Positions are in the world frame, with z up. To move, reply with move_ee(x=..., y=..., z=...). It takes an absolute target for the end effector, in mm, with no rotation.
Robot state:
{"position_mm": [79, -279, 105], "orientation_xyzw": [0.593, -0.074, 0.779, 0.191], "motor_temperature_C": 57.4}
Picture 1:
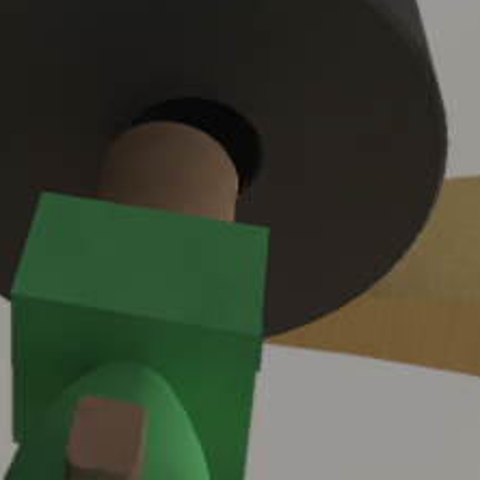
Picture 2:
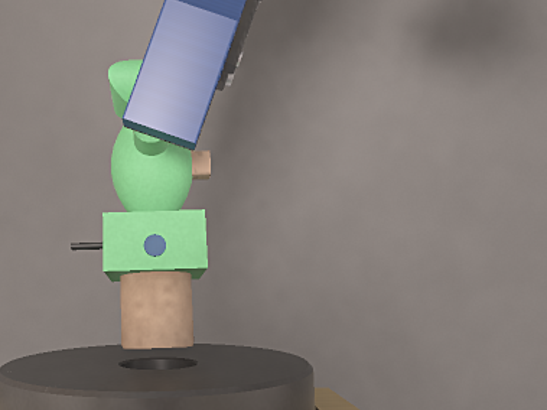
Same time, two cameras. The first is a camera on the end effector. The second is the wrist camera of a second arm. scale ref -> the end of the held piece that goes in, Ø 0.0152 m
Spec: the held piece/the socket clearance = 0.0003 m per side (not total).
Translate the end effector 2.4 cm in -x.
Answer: move_ee(x=55, y=-279, z=105)
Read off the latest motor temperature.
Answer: 57.4 C
